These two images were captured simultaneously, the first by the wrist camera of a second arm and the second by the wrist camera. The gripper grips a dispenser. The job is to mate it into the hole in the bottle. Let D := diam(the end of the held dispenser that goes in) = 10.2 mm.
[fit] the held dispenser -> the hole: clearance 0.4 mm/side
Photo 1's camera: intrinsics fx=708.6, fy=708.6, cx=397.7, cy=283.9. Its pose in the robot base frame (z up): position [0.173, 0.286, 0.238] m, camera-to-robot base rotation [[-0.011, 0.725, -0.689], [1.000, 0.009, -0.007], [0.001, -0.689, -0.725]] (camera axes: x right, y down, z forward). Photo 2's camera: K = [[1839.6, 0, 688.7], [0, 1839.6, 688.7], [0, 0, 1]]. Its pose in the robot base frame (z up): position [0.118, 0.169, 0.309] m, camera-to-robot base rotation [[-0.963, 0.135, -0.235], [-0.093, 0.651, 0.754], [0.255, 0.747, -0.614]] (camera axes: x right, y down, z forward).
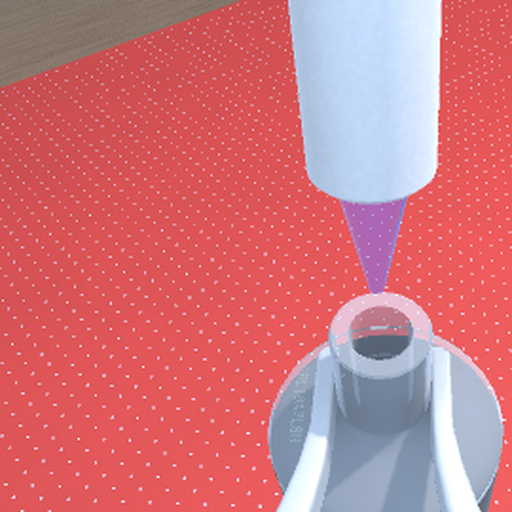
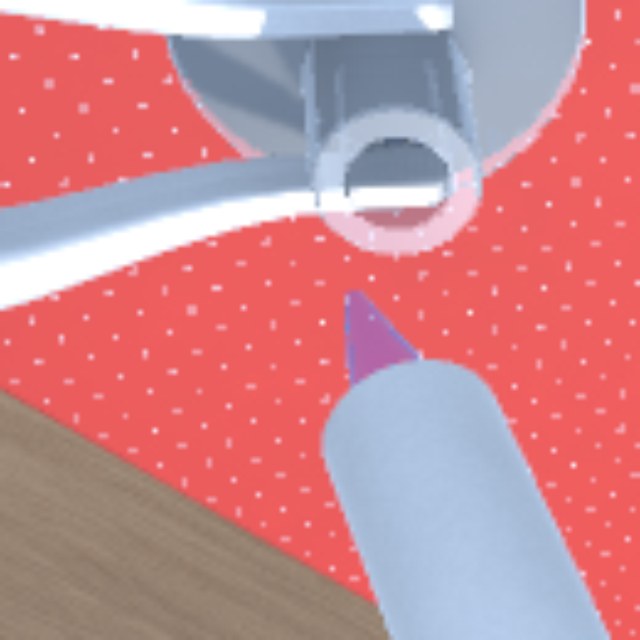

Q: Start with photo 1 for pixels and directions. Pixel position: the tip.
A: [377, 289]
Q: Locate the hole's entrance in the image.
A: [380, 332]
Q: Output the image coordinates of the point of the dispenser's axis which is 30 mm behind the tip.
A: [369, 94]
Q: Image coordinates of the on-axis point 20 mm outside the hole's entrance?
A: [376, 255]
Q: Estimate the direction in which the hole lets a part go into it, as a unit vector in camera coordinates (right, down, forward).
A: [0.01, 0.62, 0.78]
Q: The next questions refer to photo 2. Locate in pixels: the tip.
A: [354, 298]
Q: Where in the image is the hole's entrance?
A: [397, 184]
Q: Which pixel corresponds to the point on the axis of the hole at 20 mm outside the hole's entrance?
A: [411, 303]
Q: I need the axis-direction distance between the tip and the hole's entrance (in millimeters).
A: 18.7 mm
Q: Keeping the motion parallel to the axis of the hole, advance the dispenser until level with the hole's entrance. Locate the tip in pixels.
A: [344, 187]
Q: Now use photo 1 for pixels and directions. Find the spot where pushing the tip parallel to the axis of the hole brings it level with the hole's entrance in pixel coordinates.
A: [381, 359]
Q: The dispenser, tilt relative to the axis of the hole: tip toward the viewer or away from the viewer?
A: toward
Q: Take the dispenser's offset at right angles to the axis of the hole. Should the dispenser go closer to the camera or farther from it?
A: Farther
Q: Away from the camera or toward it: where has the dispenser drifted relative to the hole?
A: Toward it
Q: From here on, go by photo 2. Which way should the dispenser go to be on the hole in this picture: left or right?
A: right
